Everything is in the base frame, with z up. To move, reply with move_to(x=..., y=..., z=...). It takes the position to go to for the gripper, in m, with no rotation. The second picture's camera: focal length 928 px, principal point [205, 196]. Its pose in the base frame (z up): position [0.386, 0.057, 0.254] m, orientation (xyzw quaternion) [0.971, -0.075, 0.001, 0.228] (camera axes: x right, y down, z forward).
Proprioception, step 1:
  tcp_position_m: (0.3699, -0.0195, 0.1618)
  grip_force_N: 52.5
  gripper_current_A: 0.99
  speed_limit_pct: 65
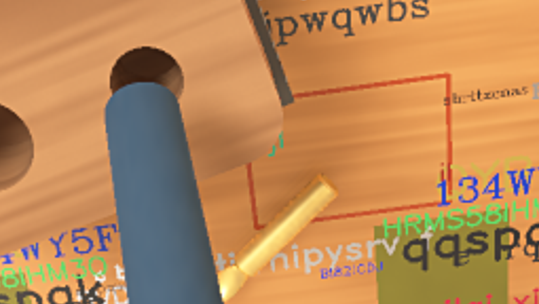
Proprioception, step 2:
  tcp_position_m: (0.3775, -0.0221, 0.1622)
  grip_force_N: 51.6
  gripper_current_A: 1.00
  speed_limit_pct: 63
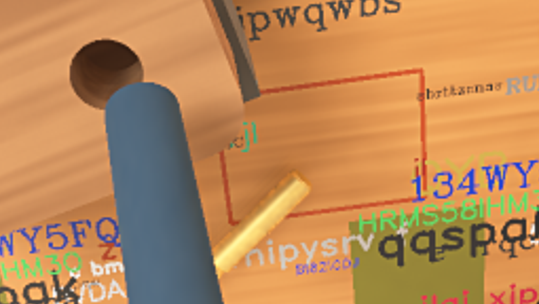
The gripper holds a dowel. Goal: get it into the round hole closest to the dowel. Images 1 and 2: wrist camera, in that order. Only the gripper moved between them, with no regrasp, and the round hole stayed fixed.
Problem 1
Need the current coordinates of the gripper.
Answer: (0.3775, -0.0221, 0.1622)
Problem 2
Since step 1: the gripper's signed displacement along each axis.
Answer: (0.0076, -0.0026, 0.0004)
